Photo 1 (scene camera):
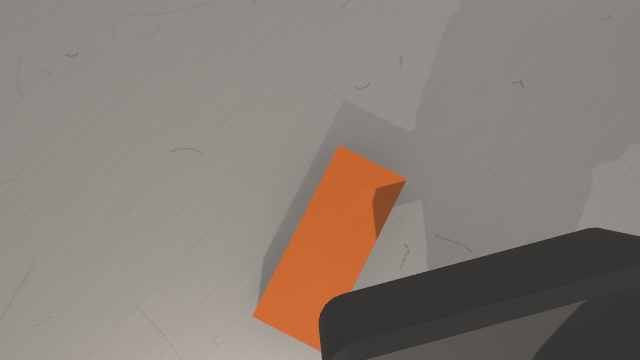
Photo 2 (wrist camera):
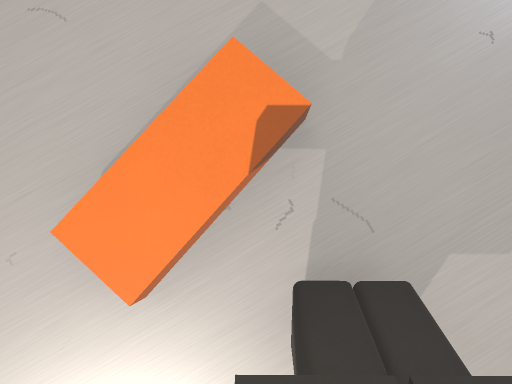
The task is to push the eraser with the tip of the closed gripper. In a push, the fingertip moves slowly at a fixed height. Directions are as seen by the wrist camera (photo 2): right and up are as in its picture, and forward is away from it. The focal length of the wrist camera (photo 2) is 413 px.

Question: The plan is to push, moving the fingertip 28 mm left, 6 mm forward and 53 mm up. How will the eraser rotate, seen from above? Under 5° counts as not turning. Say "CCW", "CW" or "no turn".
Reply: CCW

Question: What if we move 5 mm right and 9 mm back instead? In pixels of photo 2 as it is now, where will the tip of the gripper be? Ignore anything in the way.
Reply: (380, 325)

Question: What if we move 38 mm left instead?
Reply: (185, 312)
